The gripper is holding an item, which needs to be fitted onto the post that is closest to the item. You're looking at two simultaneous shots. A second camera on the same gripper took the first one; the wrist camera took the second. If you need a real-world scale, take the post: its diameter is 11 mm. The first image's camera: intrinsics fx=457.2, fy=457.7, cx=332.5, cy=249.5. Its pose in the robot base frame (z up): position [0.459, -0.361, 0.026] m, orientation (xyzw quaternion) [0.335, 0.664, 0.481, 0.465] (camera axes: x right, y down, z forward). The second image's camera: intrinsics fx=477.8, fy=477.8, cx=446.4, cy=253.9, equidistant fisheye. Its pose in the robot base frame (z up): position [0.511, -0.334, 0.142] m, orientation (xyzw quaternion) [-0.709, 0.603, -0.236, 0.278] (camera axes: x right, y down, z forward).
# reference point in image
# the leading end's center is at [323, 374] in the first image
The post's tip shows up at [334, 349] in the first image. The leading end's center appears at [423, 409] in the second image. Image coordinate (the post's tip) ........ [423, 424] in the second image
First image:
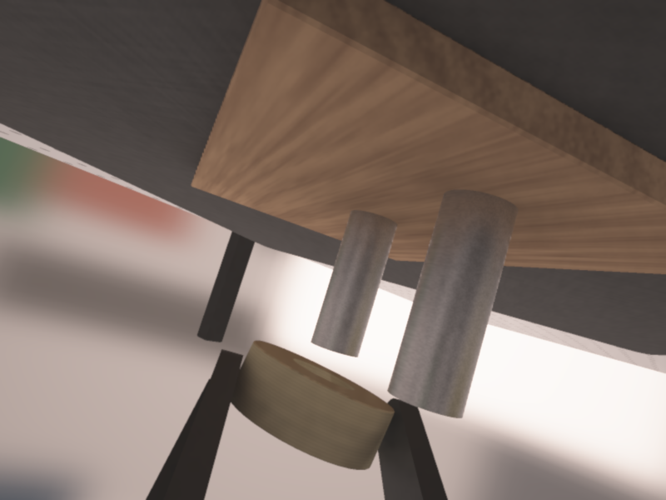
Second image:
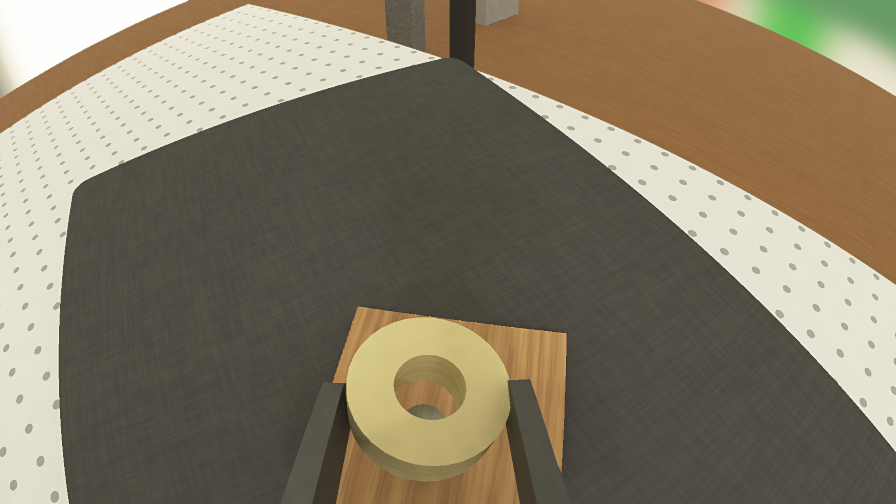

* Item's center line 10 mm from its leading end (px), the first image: [303, 416]
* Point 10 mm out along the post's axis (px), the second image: [421, 407]
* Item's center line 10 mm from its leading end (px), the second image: [429, 390]
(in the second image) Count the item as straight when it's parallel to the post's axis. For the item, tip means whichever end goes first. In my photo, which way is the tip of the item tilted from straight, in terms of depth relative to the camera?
Away from the camera
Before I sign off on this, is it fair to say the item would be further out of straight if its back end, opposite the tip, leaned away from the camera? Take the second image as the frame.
No
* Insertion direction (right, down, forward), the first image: [0.30, -0.95, 0.11]
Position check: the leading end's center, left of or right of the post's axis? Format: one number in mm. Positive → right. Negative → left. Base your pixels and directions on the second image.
0.5
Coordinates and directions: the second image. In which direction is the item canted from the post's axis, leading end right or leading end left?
Left
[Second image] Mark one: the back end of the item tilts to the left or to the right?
right
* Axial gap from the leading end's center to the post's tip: 6.0 mm
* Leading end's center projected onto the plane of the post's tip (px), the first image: [331, 347]
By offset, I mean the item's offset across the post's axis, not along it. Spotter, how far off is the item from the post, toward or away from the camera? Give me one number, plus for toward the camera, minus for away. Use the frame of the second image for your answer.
-1.4 mm
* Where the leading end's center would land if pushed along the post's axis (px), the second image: [424, 419]
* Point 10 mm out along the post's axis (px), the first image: [320, 393]
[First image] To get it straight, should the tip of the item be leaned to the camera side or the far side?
Lean it 3° to the camera side.
